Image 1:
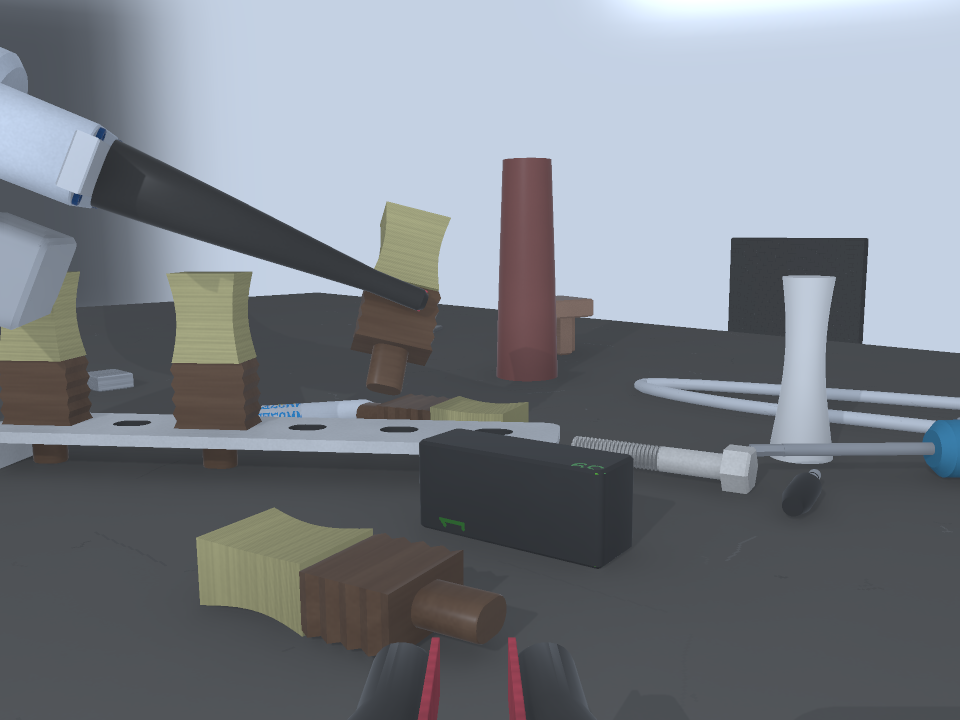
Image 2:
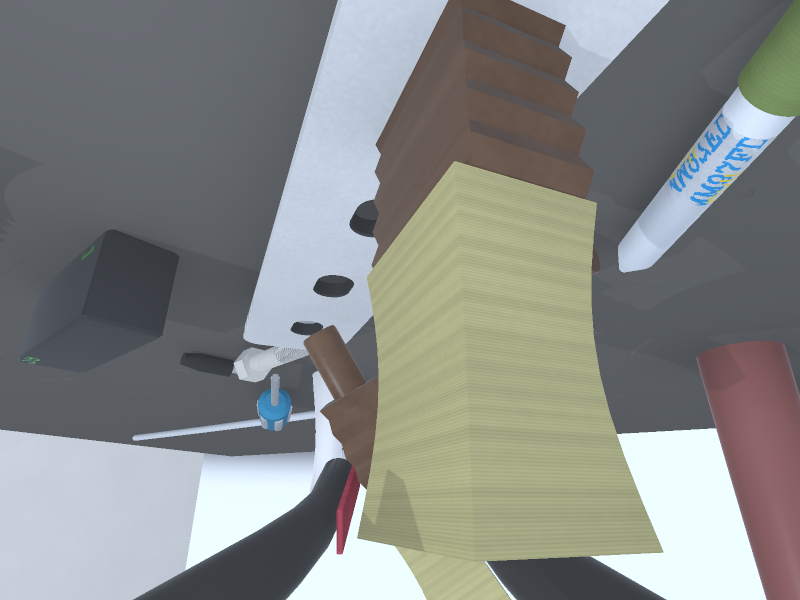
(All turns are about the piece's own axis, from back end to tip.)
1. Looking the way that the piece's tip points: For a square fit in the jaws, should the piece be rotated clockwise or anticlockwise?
anticlockwise
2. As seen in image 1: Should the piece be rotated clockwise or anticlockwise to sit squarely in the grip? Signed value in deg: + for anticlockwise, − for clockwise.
-7
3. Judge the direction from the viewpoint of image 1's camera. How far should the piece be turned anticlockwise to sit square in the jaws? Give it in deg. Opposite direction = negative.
-7
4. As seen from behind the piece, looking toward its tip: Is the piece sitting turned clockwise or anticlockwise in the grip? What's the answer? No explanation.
clockwise
